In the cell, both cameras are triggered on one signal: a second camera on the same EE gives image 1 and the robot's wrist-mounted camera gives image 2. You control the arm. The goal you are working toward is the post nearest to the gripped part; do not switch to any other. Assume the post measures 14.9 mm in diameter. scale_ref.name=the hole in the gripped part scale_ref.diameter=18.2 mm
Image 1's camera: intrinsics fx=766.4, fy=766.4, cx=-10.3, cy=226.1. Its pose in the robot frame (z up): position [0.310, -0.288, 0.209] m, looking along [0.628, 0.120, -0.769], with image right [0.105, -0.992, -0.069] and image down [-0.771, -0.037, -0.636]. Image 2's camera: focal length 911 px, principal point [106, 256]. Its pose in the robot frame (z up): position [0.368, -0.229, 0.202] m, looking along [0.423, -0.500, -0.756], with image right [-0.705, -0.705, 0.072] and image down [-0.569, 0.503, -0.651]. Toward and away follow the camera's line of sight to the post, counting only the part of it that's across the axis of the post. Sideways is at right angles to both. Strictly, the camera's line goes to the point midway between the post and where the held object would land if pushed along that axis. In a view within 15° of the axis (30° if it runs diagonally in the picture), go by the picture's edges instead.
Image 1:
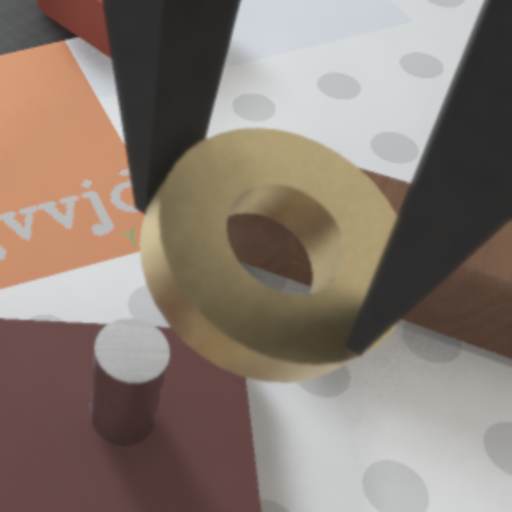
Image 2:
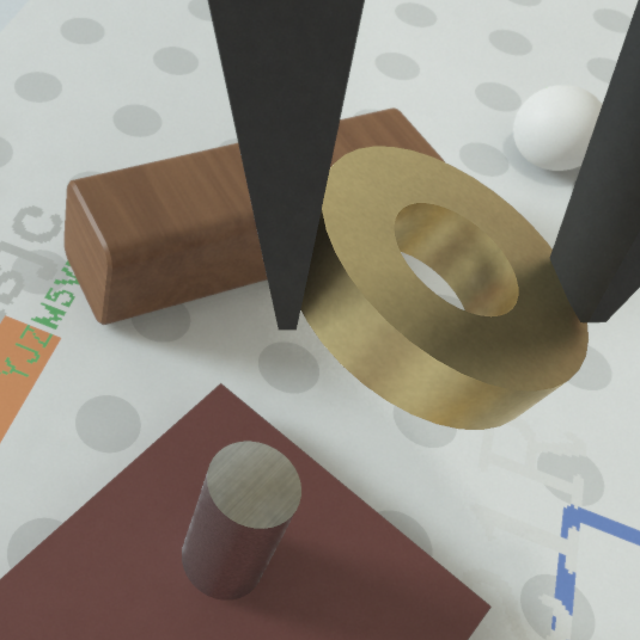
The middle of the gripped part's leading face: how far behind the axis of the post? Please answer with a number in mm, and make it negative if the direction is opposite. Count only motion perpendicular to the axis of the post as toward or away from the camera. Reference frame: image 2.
15
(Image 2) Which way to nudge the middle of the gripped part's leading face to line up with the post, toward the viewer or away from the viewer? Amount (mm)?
Toward, 15 mm
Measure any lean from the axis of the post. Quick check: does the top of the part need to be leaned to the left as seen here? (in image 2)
Yes.
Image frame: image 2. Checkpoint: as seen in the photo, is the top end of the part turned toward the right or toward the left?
right
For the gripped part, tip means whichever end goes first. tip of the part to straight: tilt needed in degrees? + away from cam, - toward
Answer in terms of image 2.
+9°
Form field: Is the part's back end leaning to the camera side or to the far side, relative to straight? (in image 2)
The back end leans 9° to the far side.
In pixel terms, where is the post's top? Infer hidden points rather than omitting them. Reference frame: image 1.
[131, 349]
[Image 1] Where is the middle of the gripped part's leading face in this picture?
[257, 263]
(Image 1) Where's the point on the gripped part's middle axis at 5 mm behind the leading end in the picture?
[271, 250]
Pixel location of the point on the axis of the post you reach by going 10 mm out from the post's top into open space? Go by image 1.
[135, 322]
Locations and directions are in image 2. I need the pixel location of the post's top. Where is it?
[254, 483]
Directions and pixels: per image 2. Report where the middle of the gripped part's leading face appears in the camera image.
[411, 301]
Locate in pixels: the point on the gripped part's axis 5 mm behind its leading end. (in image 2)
[434, 279]
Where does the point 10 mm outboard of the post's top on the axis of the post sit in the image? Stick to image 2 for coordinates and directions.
[267, 452]
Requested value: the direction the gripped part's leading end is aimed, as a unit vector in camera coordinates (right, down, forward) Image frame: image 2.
[-0.36, 0.61, 0.70]
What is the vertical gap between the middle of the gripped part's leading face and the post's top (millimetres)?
36 mm
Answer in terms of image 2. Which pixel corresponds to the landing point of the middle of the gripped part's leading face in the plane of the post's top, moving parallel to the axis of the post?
[339, 435]
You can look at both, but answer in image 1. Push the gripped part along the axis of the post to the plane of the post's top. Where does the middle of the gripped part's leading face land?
[221, 373]
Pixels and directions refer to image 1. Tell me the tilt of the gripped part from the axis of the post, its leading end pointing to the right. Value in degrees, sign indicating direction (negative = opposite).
-15
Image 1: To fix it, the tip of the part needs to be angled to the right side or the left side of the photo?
It needs to be angled to the right side.
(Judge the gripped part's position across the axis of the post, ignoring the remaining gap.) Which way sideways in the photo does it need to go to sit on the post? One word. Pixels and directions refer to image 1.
left
